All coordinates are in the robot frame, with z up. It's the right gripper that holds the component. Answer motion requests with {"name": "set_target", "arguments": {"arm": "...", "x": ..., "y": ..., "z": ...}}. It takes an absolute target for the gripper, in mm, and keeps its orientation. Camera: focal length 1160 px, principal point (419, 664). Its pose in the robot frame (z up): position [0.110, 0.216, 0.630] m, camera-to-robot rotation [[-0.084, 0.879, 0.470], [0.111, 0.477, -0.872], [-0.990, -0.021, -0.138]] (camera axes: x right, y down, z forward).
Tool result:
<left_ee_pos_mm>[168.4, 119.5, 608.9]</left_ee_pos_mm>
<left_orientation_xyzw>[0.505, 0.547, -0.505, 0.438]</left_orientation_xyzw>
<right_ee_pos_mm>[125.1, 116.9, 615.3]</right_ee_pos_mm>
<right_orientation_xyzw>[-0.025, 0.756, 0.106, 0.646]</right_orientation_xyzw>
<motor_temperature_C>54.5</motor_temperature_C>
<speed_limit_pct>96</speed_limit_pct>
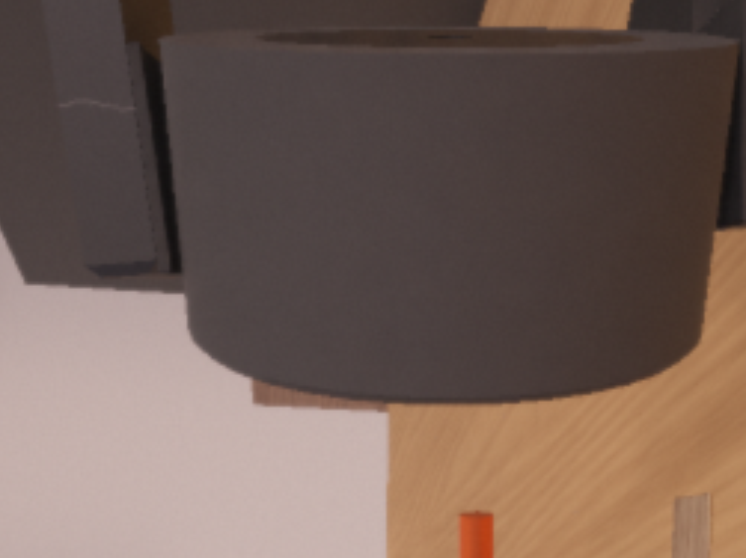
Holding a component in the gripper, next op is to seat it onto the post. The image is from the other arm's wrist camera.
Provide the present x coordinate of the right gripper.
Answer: 125.1 mm
